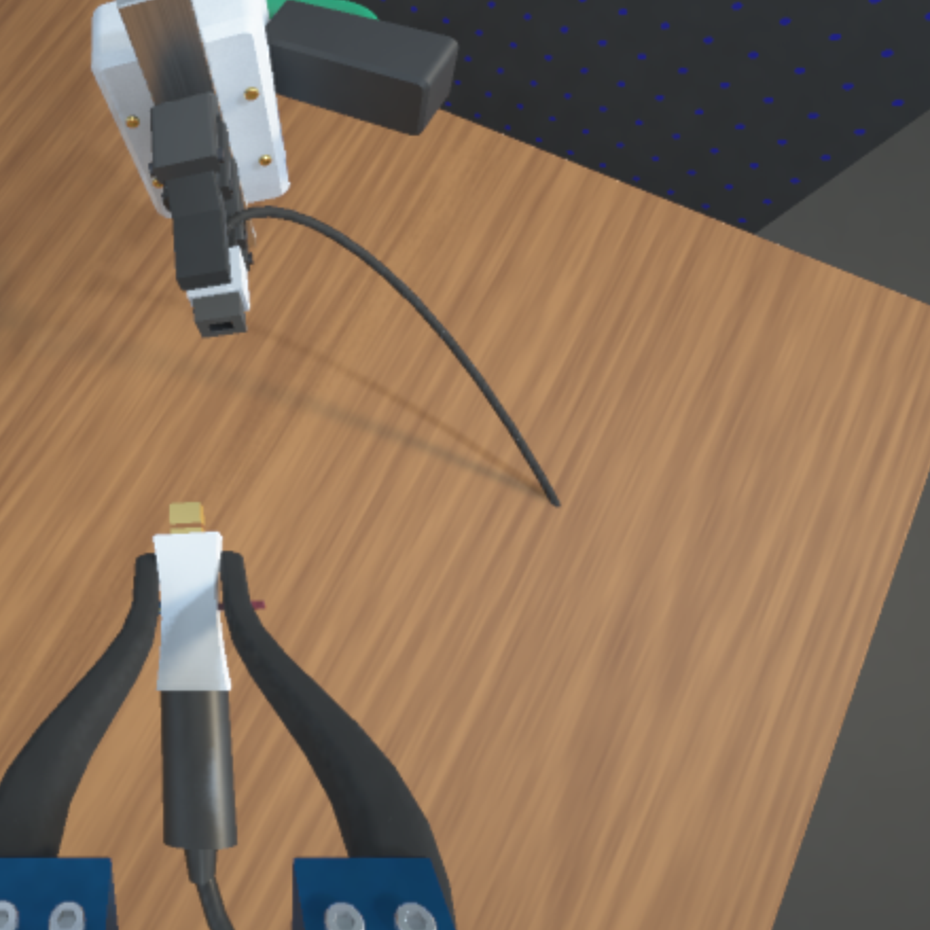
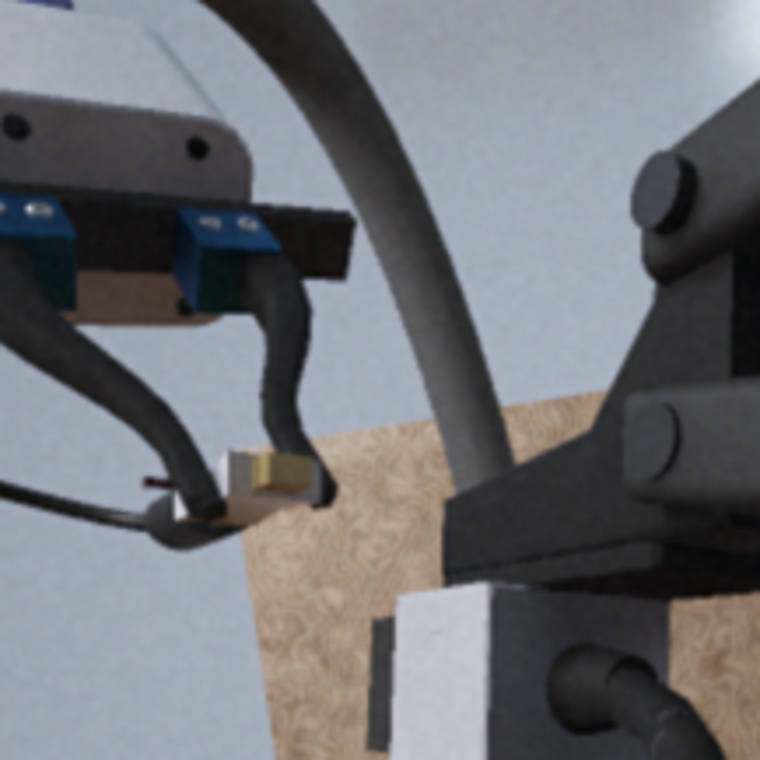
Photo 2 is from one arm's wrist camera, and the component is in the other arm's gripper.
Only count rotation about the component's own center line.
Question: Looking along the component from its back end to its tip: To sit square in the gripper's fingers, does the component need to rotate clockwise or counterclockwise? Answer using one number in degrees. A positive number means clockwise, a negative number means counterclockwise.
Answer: 10.6
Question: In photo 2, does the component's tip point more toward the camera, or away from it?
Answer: toward
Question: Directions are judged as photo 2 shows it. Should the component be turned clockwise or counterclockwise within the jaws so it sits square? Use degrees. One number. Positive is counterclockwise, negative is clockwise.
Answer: 10.6
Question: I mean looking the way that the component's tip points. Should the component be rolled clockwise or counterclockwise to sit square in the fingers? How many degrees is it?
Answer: 10.6 deg clockwise
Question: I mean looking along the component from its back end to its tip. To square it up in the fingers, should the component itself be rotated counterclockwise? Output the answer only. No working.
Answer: no
